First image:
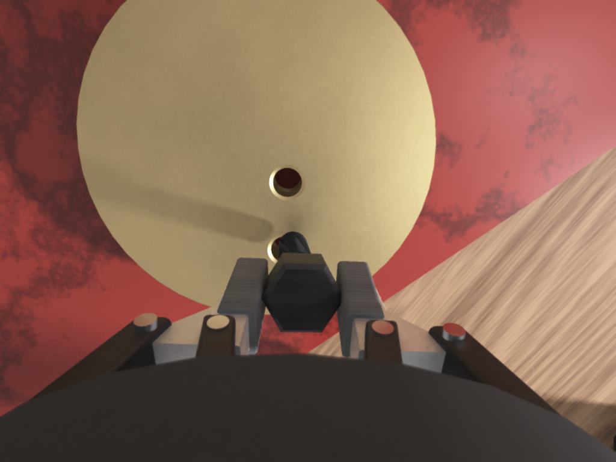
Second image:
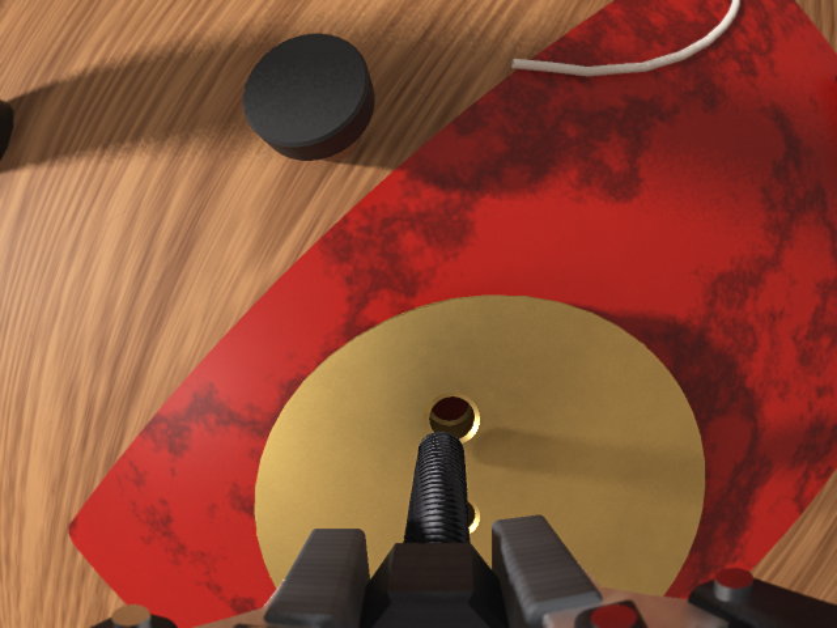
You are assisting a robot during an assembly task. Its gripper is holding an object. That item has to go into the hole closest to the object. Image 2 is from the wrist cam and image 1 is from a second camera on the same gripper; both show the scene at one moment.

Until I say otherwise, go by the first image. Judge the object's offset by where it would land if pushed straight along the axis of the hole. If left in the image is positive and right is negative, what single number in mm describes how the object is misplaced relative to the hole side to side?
-3.4 mm
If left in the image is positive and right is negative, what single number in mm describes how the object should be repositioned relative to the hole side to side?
+3.4 mm
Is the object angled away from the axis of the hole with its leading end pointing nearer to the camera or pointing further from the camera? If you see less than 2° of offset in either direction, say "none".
Further
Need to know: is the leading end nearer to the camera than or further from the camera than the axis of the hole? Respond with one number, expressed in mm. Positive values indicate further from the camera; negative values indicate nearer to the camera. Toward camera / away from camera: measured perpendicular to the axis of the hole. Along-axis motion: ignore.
-5.8
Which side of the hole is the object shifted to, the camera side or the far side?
The camera side, 5.8 mm.
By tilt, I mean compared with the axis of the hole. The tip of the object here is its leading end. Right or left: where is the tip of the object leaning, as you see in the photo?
left
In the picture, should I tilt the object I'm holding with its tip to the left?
No
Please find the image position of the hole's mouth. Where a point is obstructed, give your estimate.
(284, 250)
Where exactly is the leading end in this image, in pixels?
(292, 244)
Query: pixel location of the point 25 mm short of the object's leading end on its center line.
(295, 261)
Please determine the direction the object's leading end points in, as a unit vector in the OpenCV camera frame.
[-0.09, -0.19, 0.98]
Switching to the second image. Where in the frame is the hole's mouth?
(452, 419)
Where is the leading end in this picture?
(441, 451)
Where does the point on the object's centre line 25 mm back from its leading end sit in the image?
(438, 504)
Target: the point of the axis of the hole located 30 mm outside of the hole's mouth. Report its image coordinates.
(458, 459)
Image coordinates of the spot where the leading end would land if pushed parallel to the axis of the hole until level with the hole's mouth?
(440, 440)
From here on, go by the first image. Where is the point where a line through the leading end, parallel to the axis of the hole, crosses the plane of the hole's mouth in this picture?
(292, 237)
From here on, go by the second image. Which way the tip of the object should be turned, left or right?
It should be turned to the left.
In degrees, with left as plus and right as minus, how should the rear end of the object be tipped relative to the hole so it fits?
-3°
